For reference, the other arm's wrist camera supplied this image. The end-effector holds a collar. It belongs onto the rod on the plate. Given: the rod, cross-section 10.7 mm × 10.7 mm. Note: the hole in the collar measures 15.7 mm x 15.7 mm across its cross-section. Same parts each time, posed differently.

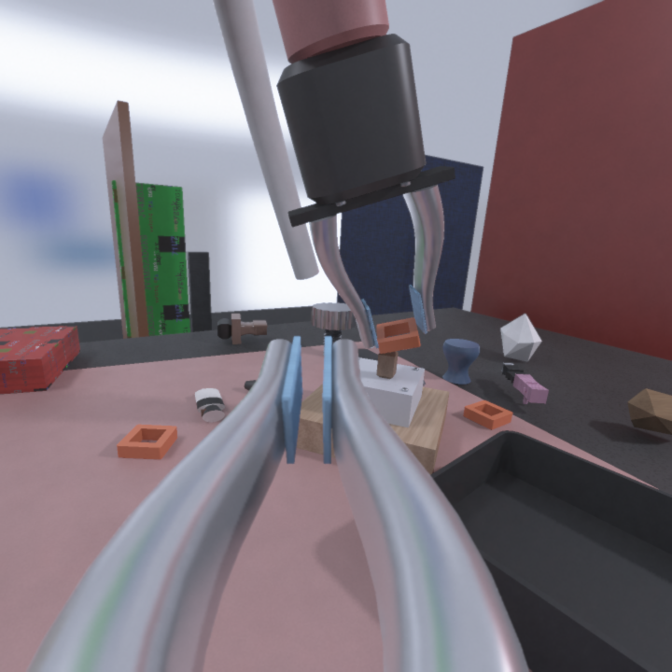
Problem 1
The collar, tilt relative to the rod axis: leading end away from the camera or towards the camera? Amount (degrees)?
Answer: Away, 15 degrees
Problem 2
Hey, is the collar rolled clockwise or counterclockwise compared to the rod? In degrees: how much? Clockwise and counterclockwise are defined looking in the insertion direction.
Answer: Counterclockwise, 15 degrees
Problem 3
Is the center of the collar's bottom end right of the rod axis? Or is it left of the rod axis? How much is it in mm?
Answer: Right, 5.8 mm
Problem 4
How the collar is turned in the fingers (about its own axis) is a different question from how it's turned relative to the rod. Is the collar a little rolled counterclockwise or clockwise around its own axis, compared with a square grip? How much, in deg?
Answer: Clockwise, 13 degrees
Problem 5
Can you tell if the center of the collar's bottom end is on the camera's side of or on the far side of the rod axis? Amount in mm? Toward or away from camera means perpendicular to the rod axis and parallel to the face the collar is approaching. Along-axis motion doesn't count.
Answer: Far side, 3.0 mm
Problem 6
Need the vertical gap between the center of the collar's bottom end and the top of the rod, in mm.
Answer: 6.3 mm

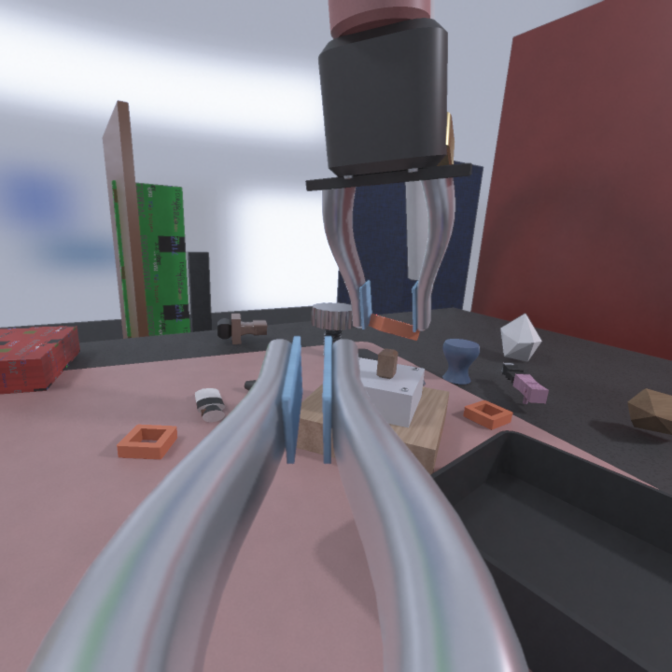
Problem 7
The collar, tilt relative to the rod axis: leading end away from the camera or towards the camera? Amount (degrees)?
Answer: Towards, 11 degrees
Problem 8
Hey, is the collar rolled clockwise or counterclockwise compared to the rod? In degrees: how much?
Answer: Counterclockwise, 32 degrees
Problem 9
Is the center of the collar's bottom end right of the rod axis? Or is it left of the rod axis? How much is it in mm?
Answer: Right, 0.8 mm
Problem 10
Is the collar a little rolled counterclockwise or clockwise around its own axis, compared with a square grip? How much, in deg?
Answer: Counterclockwise, 34 degrees
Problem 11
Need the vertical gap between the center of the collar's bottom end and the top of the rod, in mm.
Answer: 11.8 mm

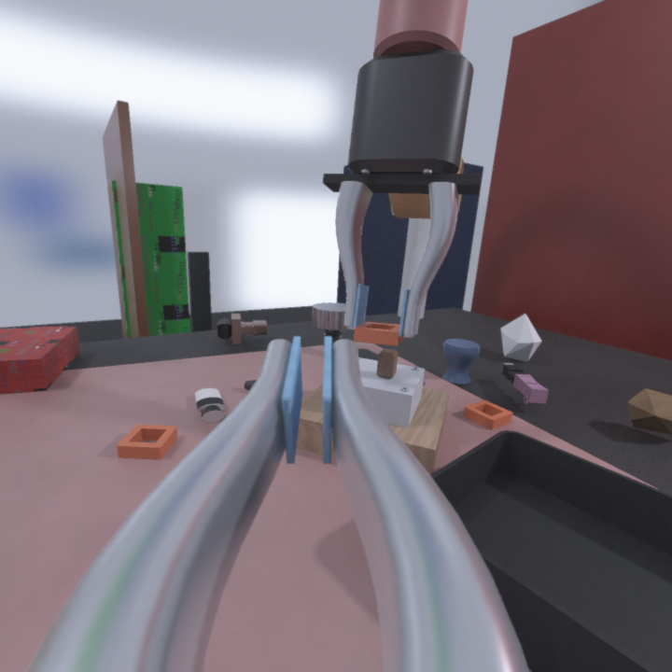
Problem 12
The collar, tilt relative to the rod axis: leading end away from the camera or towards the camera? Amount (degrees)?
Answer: Towards, 4 degrees
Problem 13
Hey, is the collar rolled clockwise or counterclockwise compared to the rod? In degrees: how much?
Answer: 0 degrees
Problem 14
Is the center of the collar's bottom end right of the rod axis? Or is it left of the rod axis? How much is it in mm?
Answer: Left, 5.9 mm
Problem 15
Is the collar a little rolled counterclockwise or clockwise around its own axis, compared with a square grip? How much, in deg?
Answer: 0 degrees
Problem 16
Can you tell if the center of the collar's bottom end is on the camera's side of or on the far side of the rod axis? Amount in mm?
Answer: Camera's side, 13.0 mm
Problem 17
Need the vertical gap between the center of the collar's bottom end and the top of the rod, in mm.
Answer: 10.2 mm

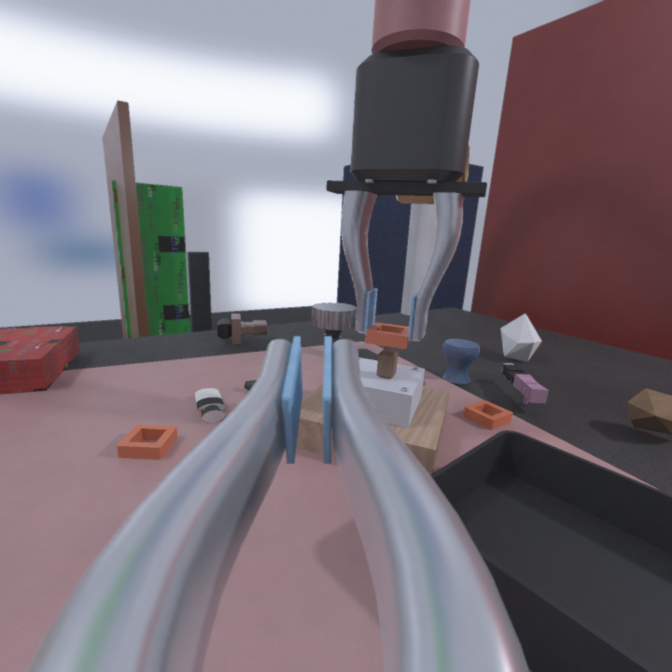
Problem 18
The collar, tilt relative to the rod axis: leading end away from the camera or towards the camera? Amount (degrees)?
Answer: 0 degrees
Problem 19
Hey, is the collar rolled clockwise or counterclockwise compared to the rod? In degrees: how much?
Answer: 0 degrees
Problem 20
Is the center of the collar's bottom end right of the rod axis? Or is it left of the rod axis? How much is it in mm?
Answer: 0.0 mm
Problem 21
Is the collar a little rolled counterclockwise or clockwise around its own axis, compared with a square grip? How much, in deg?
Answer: 0 degrees
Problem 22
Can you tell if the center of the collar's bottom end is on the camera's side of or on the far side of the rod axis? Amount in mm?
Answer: 0.0 mm
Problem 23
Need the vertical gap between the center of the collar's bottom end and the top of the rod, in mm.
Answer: 6.1 mm

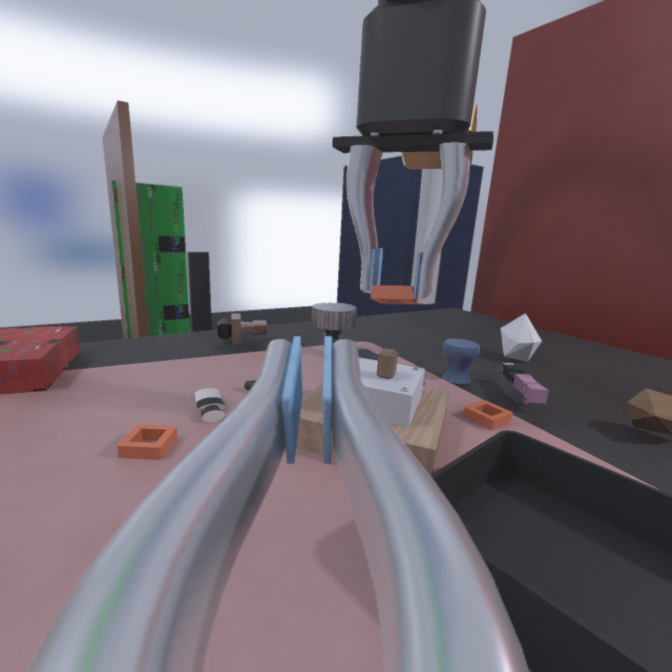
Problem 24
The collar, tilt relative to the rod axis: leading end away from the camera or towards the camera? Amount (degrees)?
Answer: Towards, 16 degrees
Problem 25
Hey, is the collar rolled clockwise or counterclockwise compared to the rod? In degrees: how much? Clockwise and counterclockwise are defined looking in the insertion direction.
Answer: Clockwise, 2 degrees
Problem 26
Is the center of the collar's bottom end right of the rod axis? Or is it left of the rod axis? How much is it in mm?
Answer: Right, 1.1 mm
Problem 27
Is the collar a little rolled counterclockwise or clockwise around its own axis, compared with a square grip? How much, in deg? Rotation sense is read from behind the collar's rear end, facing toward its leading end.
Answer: Clockwise, 1 degree
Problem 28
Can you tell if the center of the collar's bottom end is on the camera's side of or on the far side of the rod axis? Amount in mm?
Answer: Far side, 5.7 mm
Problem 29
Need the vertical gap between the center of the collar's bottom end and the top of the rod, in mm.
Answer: 31.0 mm

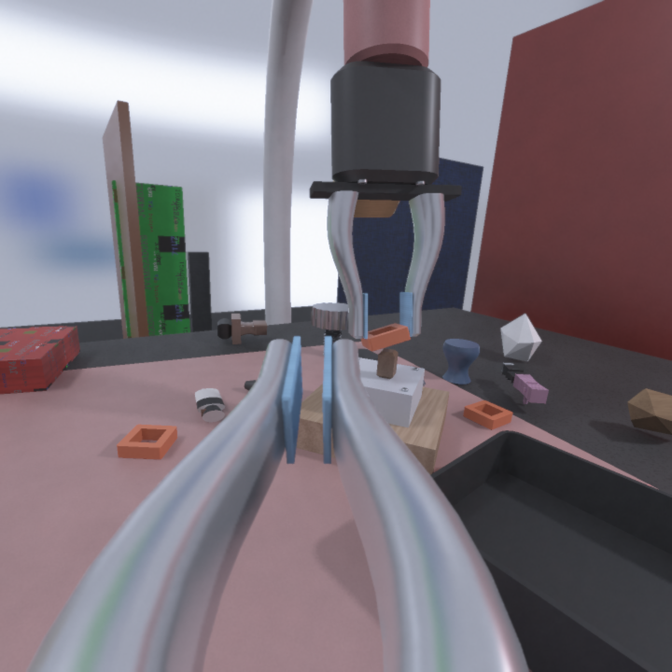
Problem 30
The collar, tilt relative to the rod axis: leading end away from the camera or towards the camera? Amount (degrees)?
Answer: Towards, 3 degrees
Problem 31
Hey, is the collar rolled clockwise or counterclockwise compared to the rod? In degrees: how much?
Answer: Counterclockwise, 31 degrees
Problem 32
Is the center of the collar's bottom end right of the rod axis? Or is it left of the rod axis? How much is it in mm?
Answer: Left, 2.3 mm
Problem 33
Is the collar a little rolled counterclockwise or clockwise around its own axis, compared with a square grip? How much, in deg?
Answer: Clockwise, 1 degree
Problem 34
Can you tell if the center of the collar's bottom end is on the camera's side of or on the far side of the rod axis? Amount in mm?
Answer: Camera's side, 2.7 mm
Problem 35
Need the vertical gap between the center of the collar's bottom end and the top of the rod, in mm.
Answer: 5.6 mm

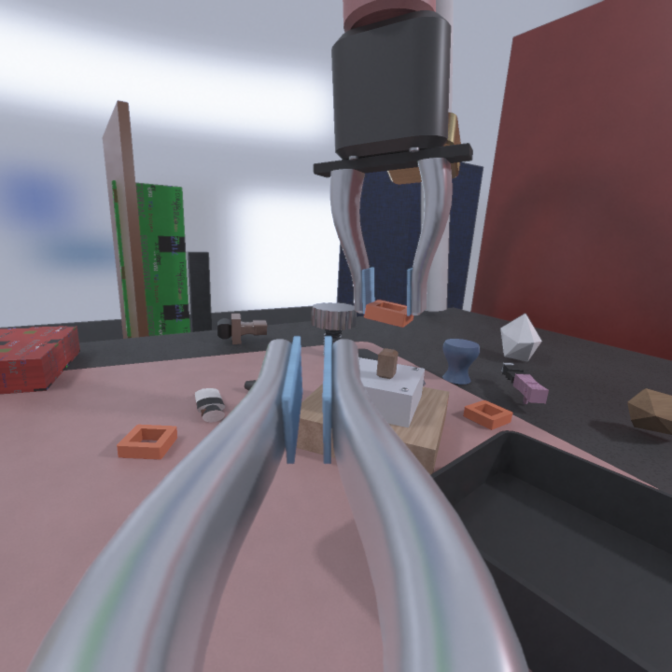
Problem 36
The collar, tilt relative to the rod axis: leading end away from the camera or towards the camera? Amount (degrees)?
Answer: Away, 1 degree
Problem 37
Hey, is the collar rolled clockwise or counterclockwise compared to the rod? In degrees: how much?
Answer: Clockwise, 3 degrees
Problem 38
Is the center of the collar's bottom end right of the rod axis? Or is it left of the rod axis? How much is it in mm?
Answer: Left, 1.7 mm
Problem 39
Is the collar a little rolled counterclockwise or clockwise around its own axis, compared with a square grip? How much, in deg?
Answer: 0 degrees
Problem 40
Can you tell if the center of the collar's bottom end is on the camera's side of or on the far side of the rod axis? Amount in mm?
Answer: Far side, 1.0 mm
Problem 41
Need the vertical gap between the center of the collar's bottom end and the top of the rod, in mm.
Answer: 20.4 mm
